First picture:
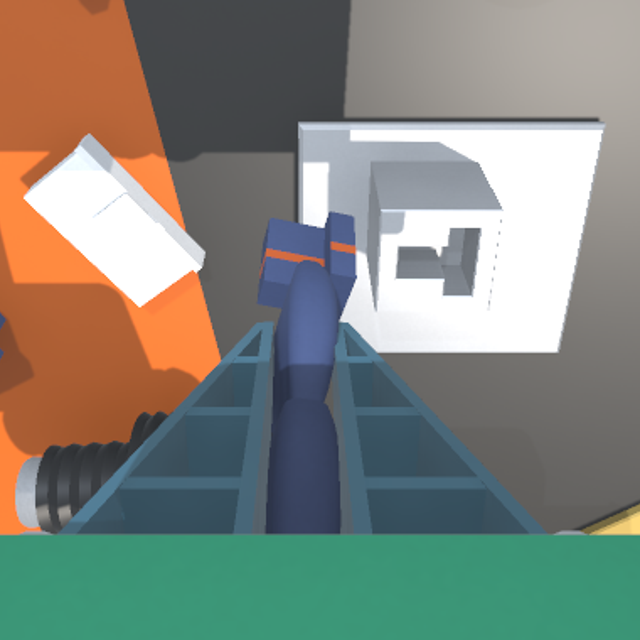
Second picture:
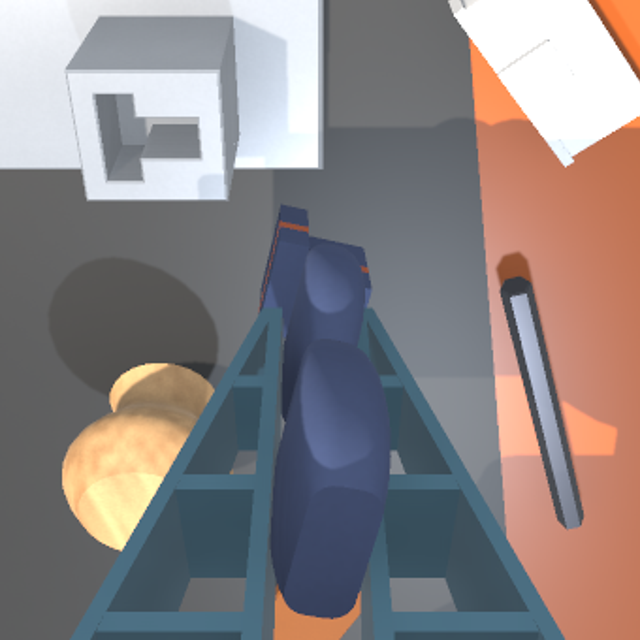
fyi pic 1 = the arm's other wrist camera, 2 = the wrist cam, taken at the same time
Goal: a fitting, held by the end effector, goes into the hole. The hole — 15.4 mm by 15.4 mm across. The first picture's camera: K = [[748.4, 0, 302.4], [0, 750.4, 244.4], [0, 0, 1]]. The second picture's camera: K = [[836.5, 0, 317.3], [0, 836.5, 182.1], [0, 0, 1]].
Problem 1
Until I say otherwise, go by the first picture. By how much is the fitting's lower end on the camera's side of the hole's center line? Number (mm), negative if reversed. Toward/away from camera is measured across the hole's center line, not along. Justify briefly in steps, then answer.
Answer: The first picture: tip at [305, 236], hole at [437, 263]
The second picture: tip at [315, 253], hole at [149, 139]
Let g be the gap along the axis, d the offset away from the first picture's camera, and s the offset to the right in the first picture
s ≈ -23.1 mm
In the first picture it looks -11.0 mm out along the axis: 0.53 g + 0.84 d + 0.12 s = -11.0
In the second picture it looks 7.9 mm out along the axis: 0.5 g - 0.72 d + 0.49 s = 7.9
Solving: g = 12.7 mm, d = -17.8 mm
So: 17.8

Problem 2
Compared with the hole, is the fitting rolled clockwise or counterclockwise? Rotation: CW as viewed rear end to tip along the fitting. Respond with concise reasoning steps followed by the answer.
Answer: Across its tip, its midline runs from [268, 229] to [341, 243]
Matched to the hole, that would run from [267, 235] to [342, 236]
So it's rolled about 14° clockwise
So: Clockwise

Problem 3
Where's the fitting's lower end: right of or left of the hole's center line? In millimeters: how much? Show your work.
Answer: Tip at [305, 236], hole at [437, 263]
Gap along the axis ≈ 12.7 mm
Pushed straight in, it lands at [304, 204]
Its miss has a component of 120.1 px left
Scale that way ≈ 5.2 px/mm
Offset = 120.1 / 5.2 = 23.1 mm
So: 23.1 mm left

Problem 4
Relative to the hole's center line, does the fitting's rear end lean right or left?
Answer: Left

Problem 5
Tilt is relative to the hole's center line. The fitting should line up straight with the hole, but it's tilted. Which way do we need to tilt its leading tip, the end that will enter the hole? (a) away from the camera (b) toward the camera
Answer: a

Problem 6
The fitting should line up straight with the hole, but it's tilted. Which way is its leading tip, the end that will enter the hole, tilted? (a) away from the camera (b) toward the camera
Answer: b
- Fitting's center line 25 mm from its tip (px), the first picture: [301, 347]
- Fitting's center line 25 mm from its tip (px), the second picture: [319, 331]
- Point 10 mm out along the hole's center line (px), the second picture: [138, 171]
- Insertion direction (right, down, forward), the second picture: [0.00, -0.52, 0.86]
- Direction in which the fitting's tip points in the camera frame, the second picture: [-0.03, -0.31, 0.95]
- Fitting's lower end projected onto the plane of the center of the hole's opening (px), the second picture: [315, 208]

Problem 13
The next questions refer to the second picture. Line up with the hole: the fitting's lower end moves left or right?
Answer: Left

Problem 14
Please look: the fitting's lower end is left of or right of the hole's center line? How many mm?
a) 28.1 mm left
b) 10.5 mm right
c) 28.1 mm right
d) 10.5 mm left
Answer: c
